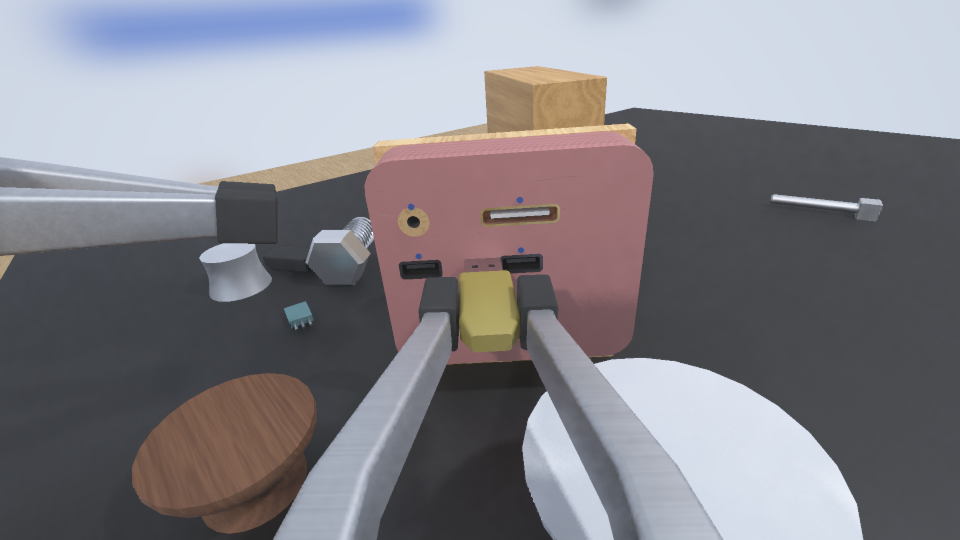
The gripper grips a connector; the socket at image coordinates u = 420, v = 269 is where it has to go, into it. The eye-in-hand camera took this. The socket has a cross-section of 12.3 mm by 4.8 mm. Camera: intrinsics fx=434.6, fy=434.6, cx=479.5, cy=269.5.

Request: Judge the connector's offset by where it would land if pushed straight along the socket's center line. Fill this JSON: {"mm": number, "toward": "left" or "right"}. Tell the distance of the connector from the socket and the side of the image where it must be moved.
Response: {"mm": 20.2, "toward": "left"}

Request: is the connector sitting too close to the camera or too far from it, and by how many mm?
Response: too close to the camera, 5.3 mm

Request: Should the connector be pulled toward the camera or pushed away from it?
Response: pushed

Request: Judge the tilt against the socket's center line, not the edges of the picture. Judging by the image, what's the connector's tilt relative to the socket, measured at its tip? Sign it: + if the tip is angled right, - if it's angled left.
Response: -2.9°
